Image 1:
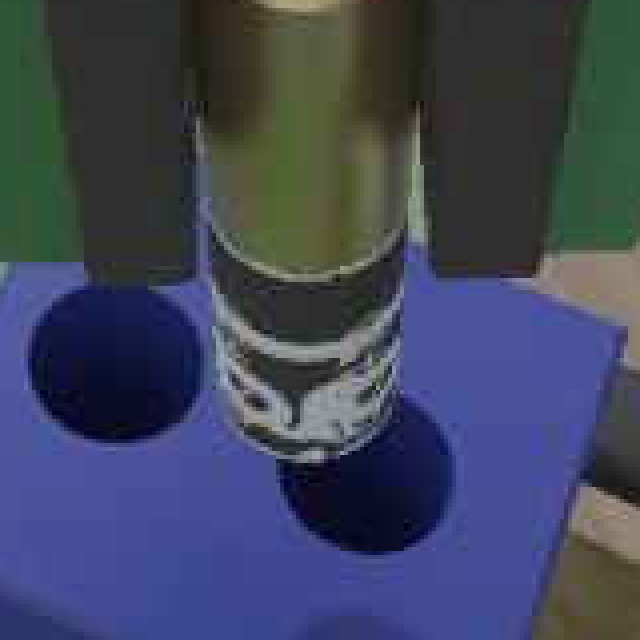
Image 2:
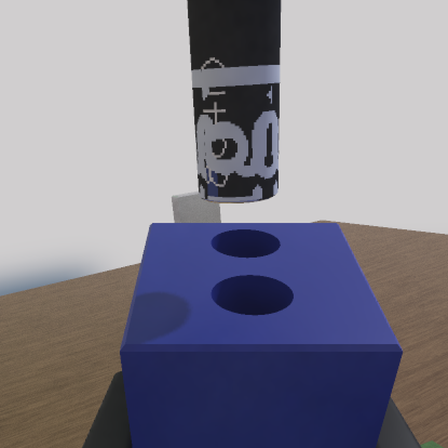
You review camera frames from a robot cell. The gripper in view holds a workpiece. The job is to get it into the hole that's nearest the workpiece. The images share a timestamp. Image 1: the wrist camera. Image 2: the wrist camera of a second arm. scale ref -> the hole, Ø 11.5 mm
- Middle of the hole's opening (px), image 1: (366, 467)
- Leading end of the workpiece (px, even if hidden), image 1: (306, 380)
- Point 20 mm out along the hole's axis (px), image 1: (426, 318)
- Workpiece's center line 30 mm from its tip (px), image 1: (307, 92)
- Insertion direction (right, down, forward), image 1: [-0.12, 0.60, 0.79]
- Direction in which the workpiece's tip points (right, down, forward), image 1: [0.02, 0.61, 0.79]
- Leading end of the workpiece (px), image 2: (238, 195)
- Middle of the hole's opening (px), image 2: (252, 293)
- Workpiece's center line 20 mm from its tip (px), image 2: (234, 9)
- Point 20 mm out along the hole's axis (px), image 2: (261, 138)
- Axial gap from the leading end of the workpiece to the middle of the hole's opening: 11.7 mm
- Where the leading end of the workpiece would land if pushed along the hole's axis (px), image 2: (235, 276)
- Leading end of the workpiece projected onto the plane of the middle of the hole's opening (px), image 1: (279, 463)
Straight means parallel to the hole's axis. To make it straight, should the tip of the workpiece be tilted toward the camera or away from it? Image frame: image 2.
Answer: The tip should be tilted 8° away from the camera.
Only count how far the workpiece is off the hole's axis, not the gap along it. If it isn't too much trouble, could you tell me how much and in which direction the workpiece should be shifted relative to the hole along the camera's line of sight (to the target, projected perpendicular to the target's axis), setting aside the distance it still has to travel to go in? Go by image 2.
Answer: 5.0 mm toward the camera
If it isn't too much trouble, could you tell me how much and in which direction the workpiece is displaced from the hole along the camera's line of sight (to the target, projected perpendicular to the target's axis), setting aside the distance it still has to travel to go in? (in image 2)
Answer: 5.0 mm away from the camera
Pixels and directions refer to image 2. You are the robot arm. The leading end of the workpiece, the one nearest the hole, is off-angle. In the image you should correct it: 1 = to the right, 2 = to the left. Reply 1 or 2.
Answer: 2
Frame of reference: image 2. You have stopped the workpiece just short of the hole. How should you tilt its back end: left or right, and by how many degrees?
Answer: Right, 4°
